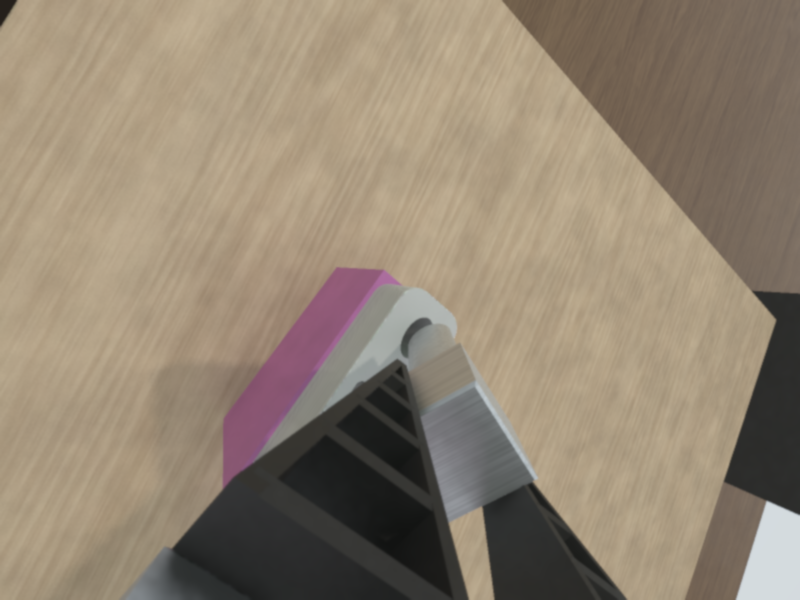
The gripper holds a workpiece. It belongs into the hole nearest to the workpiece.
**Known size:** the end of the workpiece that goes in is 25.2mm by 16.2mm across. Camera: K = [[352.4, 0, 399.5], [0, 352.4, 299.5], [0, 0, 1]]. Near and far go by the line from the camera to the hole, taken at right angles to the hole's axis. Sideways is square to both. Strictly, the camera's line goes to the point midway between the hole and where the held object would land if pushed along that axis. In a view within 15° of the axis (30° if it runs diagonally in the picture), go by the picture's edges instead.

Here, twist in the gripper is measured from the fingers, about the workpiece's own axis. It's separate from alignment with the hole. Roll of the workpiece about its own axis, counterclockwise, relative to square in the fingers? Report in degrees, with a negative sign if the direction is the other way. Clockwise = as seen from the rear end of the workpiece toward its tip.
-17
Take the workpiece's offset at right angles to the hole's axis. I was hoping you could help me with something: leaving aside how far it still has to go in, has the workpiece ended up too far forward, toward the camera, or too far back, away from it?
back
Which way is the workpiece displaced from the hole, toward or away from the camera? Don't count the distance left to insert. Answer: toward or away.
away
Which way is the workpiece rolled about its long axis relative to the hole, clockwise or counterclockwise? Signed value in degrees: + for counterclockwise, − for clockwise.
-17
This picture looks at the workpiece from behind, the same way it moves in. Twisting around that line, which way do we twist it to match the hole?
Counterclockwise.
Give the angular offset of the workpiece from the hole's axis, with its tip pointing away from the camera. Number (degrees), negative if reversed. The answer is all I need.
22
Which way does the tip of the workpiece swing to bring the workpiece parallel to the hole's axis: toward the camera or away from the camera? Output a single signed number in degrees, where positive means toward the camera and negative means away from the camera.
22
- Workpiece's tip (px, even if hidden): (429, 339)
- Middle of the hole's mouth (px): (417, 337)
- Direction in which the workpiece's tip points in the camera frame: [0.02, -0.24, 0.97]
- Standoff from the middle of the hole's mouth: 9.4 mm
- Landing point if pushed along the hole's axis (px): (420, 336)
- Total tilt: 28°
